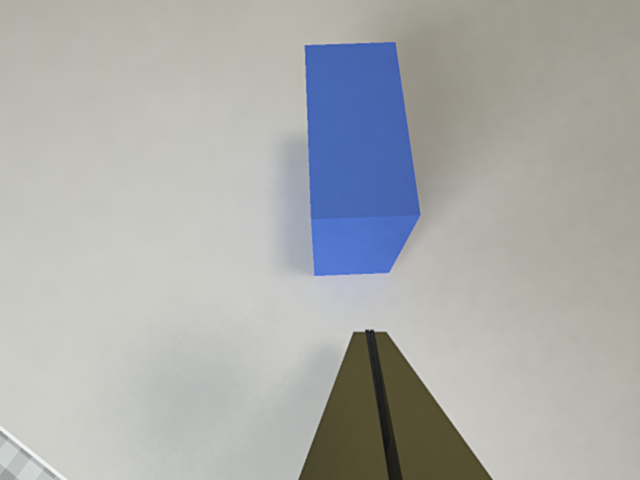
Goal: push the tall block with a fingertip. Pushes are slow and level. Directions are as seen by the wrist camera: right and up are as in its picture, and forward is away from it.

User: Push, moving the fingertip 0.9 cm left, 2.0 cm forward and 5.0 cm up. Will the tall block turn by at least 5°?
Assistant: Yes
